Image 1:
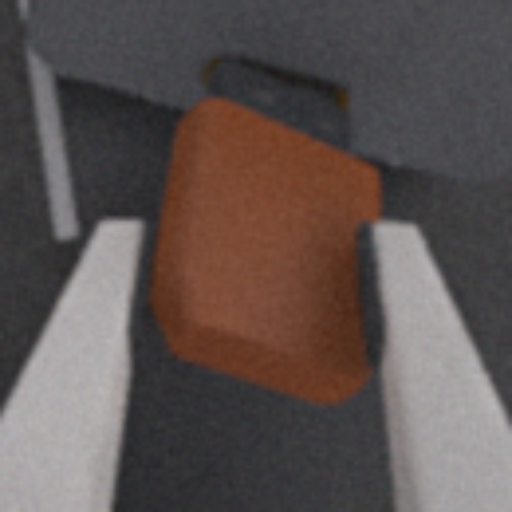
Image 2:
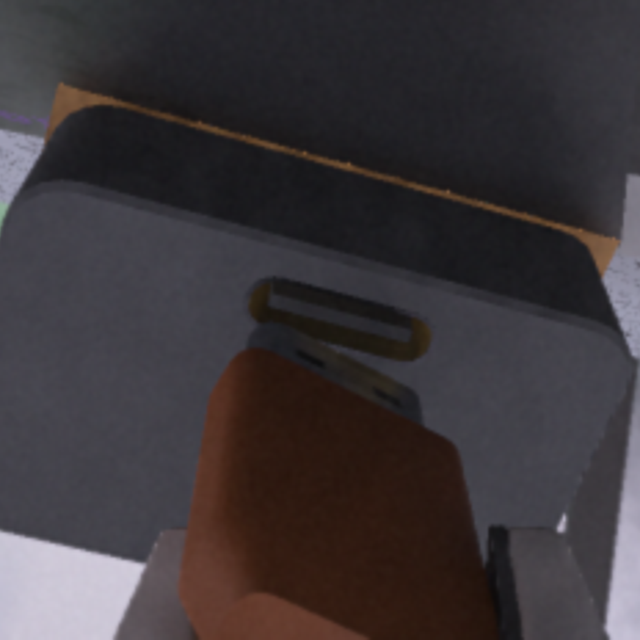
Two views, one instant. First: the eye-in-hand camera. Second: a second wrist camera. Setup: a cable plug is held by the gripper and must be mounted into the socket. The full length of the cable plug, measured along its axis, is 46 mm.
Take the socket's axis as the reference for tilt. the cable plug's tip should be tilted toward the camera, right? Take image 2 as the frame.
yes
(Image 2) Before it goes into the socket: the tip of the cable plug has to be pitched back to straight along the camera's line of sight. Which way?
Toward the lens
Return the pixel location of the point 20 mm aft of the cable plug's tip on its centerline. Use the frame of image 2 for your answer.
[337, 479]
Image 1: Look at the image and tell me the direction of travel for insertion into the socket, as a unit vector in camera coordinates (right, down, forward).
[0.01, -0.58, 0.82]
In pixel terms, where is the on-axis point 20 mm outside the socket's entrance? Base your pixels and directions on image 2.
[339, 429]
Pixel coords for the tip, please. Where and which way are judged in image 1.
[283, 99]
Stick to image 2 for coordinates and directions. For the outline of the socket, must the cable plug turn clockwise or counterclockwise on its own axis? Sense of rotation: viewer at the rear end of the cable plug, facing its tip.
Counterclockwise
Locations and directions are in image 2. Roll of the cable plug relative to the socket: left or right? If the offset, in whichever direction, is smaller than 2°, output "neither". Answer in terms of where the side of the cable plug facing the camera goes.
Right
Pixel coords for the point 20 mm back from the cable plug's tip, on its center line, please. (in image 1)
[277, 198]
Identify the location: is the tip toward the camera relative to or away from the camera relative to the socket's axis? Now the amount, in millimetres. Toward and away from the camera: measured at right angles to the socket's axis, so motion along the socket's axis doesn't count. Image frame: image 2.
Away, 3 mm
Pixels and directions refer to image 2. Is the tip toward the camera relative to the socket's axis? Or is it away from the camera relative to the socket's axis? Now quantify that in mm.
Away, 3 mm
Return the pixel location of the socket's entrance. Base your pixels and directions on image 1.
[277, 89]
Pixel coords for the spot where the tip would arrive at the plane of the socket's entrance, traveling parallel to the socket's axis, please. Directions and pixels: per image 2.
[334, 342]
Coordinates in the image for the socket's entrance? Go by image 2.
[340, 322]
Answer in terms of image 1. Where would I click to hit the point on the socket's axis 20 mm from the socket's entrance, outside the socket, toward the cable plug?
[276, 171]
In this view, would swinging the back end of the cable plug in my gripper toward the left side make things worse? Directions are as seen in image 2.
No
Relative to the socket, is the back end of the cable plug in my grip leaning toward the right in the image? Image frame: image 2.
Yes
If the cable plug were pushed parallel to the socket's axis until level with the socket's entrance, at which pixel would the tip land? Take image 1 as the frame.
[283, 73]
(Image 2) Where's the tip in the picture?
[334, 376]
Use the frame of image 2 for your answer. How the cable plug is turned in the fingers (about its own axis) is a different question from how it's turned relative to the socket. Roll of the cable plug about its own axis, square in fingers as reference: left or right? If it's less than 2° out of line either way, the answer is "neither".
Right
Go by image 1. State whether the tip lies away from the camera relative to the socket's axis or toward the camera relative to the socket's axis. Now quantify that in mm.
Toward, 3 mm
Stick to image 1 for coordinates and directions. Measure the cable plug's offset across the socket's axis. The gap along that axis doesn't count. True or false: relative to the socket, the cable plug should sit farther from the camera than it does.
True
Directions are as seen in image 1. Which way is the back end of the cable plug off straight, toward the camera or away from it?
Away from the camera, by 7.2°.
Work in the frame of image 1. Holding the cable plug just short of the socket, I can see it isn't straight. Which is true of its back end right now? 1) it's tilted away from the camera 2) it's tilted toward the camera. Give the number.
1
